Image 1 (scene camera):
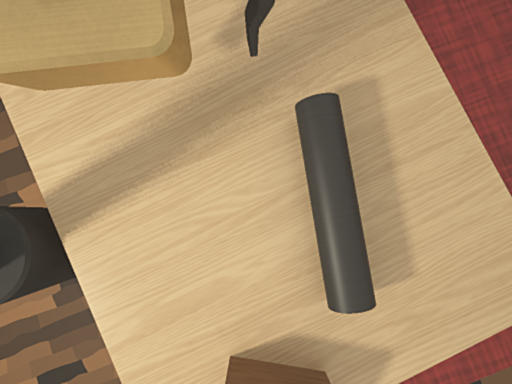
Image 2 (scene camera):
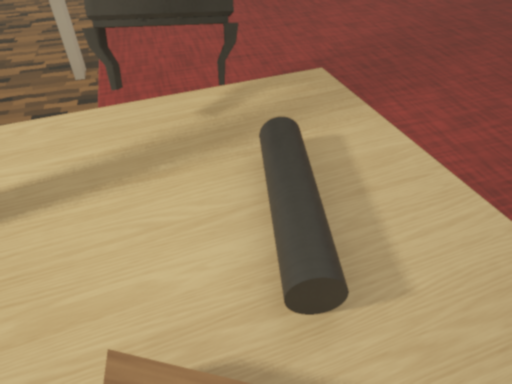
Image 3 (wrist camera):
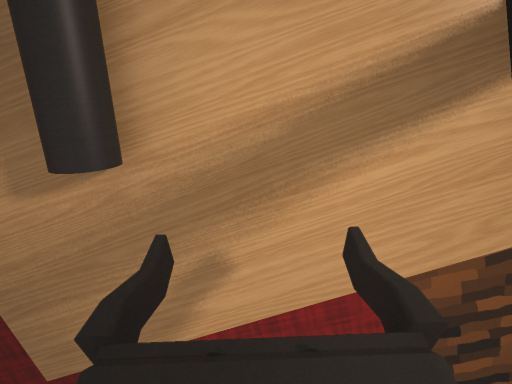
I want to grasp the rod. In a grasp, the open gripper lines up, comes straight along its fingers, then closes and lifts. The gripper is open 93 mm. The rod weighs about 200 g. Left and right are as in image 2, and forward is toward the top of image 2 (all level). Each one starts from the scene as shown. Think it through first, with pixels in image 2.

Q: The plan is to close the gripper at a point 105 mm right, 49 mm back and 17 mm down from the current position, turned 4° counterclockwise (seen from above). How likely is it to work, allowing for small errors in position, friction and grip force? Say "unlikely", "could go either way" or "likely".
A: Open fingertips: [229, 133] and [332, 124]
Their height above the table: 38 mm
Way in: clear.
The fingers overlap it by 6 mm from their tips.
They meet a corner or a slope.
That's too steep for friction to hold.
Answer: unlikely

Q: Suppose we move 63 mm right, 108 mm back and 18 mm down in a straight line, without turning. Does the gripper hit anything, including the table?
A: Path of the gripper's tip: [170, 86] to [232, 170]
Height above the table: 55 mm to 37 mm
After 96 mm, a finger hits the rod at [276, 140].
Answer: Yes.

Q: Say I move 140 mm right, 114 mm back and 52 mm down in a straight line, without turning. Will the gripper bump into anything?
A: Path of the gripper's tip: [170, 86] to [327, 207]
Height above the table: 55 mm to 2 mm
After 61 mm, a finger hits the rod at [272, 118].
Answer: Yes

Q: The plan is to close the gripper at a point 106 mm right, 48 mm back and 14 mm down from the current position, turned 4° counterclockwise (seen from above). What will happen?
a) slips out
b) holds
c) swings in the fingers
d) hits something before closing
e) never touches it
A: Open fingertips: [231, 130] and [334, 121]
Their height above the table: 41 mm
Way in: clear.
The fingers overlap it by 3 mm from their tips.
They meet a corner or a slope.
That's too steep for friction to hold.
Answer: a

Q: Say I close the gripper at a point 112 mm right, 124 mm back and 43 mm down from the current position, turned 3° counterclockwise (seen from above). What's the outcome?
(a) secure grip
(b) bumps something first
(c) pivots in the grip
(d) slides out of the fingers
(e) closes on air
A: Open fingertips: [235, 214] and [350, 203]
Their height above the table: 11 mm
Way in: clear.
The fingers overlap it by 34 mm from their tips.
Width at the pads: 40 mm
Once gripped, the pads press on it head-on.
Weight: about 200 g
Center of mass: [294, 197]
The pads can hold that.
Answer: a

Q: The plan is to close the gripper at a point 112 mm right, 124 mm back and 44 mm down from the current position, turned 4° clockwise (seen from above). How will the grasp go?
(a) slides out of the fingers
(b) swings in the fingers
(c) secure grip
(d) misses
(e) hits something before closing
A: Open fingertips: [235, 210] and [353, 209]
Their height above the table: 11 mm
Way in: clear.
The fingers overlap it by 35 mm from their tips.
Width at the pads: 40 mm
Once gripped, the pads press on it head-on.
Weight: about 200 g
Center of mass: [294, 197]
The pads can hold that.
Answer: c
